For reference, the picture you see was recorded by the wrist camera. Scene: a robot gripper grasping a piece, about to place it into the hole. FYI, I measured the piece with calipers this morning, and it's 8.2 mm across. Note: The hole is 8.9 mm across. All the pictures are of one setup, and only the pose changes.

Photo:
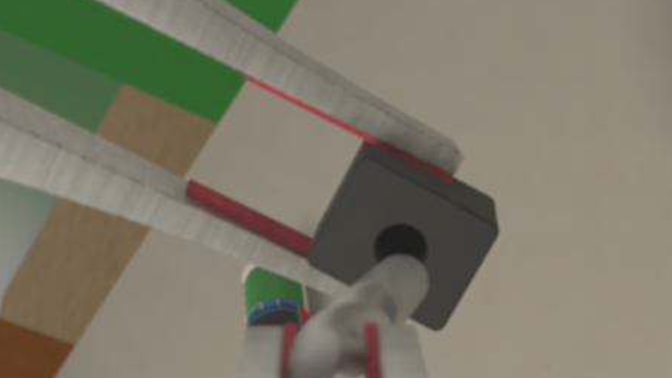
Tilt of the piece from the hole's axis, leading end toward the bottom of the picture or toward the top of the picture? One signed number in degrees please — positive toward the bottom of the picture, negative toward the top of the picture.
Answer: +9
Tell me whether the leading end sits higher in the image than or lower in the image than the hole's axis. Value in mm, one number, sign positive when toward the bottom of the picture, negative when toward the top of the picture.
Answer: -1

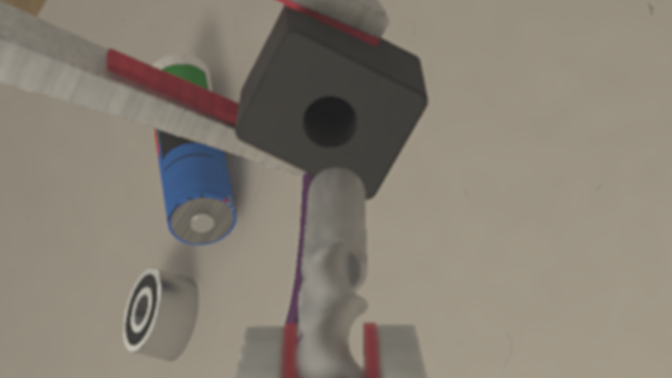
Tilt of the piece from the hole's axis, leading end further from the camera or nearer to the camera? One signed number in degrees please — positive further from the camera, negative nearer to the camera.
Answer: +6
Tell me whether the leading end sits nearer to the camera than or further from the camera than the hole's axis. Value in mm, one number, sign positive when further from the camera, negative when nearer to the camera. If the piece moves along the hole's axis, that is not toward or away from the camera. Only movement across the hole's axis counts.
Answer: +1

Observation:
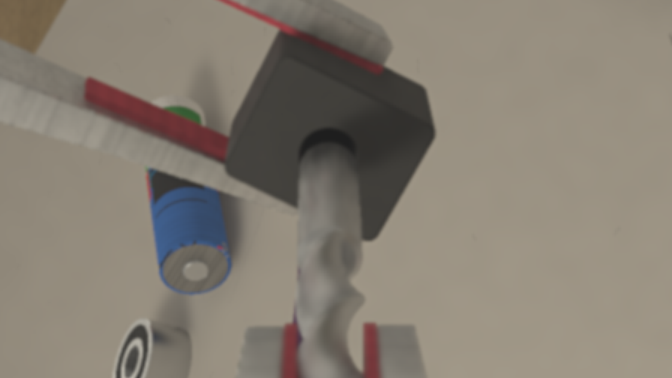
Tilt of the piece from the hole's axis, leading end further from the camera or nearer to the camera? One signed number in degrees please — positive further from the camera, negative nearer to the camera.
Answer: 0
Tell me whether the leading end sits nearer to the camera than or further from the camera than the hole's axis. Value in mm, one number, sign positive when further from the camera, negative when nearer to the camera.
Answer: 0

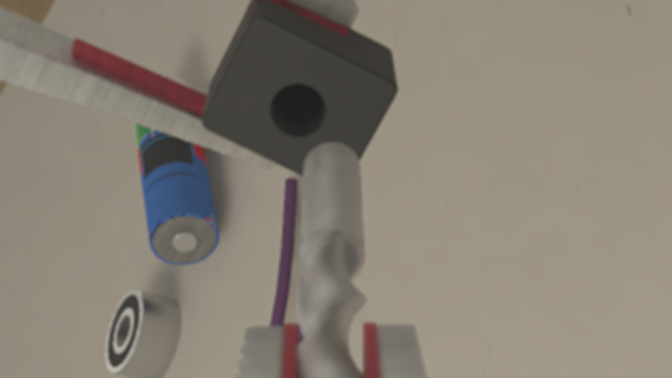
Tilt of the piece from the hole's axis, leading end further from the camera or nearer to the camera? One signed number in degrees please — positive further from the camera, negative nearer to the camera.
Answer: 0
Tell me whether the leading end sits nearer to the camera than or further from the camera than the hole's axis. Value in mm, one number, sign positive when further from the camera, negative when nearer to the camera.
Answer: +1

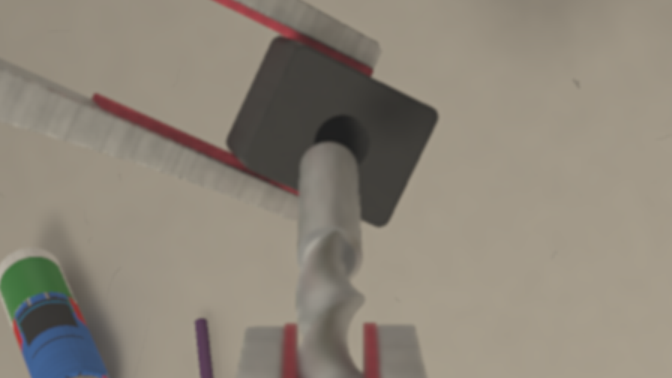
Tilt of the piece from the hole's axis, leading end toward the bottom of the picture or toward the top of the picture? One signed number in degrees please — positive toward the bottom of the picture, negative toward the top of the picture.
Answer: -11
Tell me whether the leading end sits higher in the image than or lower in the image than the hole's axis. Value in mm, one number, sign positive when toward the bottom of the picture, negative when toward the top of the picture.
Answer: +1

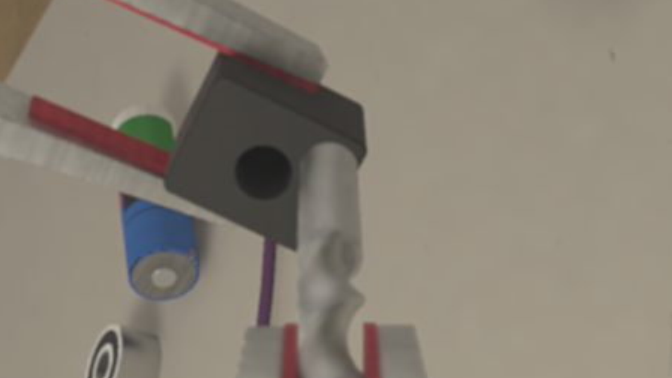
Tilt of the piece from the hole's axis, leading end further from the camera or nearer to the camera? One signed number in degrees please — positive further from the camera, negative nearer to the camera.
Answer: 0
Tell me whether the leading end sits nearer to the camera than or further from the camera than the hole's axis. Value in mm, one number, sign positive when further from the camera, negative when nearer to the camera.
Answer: -5

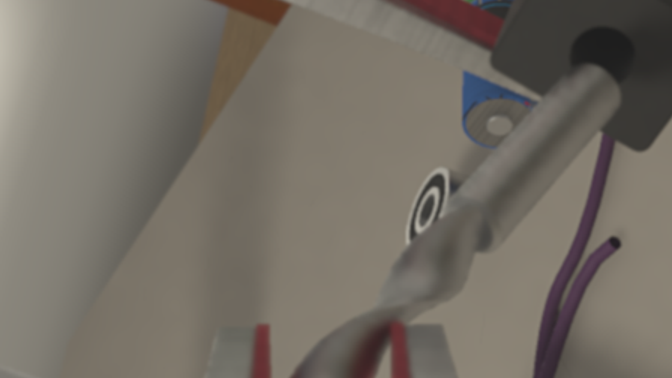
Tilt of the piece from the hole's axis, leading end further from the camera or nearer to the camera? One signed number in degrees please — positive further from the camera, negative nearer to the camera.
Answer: -13
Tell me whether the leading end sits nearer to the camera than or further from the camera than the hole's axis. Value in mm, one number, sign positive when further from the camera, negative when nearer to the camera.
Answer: +1

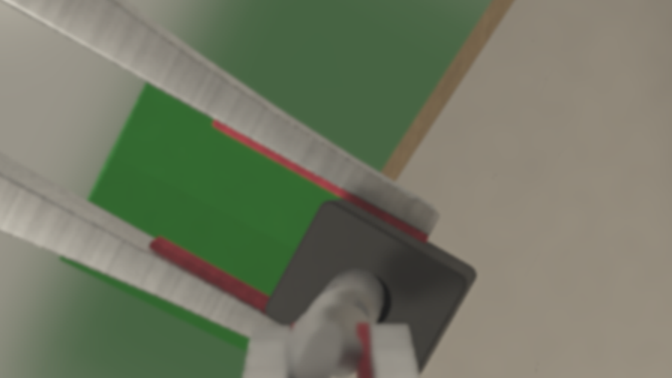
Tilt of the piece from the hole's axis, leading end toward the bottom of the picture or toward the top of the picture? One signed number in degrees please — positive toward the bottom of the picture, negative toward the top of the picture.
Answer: 0
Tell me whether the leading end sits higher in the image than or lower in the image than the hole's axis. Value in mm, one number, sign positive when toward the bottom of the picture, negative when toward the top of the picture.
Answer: -1
